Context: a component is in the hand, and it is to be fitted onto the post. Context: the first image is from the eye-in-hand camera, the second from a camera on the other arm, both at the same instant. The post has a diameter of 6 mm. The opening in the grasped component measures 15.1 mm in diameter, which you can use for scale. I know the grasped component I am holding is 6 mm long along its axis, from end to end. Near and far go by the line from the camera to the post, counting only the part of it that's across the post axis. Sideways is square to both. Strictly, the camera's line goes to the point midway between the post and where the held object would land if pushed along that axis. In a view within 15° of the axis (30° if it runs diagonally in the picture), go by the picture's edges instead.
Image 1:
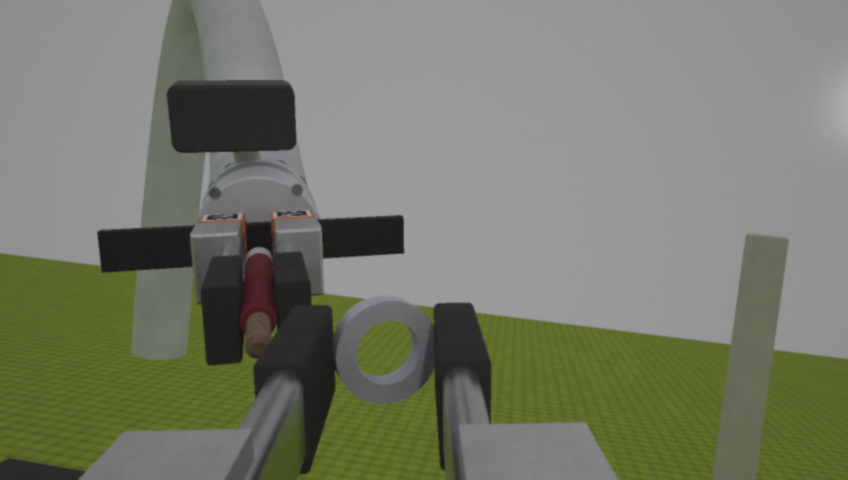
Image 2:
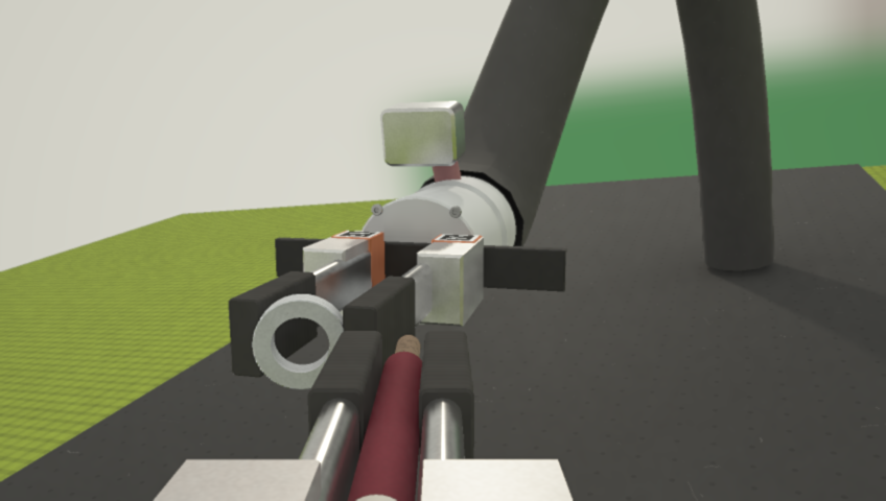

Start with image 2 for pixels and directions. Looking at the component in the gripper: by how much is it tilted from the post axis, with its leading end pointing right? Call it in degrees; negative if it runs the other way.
6
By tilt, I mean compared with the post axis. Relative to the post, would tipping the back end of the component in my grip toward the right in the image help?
Yes
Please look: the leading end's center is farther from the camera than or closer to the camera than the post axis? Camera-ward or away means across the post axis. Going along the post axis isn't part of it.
farther
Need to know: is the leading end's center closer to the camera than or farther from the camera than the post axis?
farther
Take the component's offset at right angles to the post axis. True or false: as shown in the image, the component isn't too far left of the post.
False
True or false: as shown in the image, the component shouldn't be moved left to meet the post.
True
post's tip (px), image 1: [258, 348]
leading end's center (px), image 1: [381, 345]
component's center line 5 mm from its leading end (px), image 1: [387, 351]
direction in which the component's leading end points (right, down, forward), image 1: [-0.33, -0.14, 0.93]
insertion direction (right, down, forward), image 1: [-0.24, -0.19, 0.95]
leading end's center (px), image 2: [300, 345]
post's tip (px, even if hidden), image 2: [408, 345]
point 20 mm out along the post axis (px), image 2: [412, 324]
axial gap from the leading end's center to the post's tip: 3.0 mm
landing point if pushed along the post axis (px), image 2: [297, 348]
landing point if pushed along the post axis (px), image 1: [379, 341]
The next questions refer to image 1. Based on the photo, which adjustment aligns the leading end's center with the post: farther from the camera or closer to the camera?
closer
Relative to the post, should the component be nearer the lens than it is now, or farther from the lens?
Nearer
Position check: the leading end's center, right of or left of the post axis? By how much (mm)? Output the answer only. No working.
right, 27.7 mm
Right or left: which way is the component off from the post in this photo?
It's off to the right.
